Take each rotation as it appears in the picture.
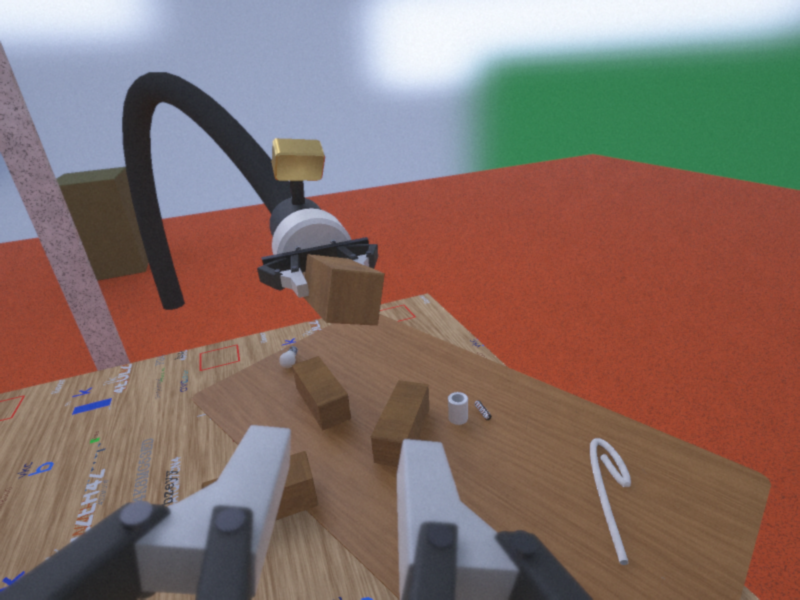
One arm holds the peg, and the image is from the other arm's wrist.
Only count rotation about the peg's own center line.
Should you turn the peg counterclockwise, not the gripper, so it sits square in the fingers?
yes
